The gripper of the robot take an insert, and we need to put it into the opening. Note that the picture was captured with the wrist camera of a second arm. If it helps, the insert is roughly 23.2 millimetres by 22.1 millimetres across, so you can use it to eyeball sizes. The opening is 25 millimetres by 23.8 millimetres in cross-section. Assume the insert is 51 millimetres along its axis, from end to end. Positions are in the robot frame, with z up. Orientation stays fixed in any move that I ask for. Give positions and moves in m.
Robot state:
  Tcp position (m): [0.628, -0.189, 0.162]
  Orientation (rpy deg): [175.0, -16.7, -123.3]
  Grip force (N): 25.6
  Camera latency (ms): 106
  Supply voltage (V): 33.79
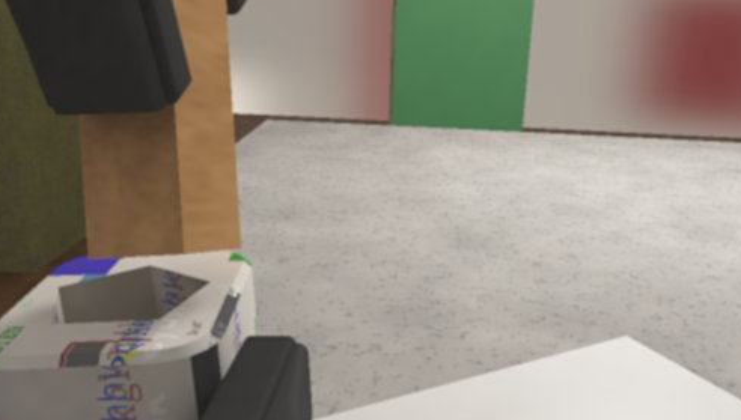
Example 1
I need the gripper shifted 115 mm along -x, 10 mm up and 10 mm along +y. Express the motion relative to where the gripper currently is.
[-0.115, 0.010, 0.010]
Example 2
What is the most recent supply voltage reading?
33.79 V
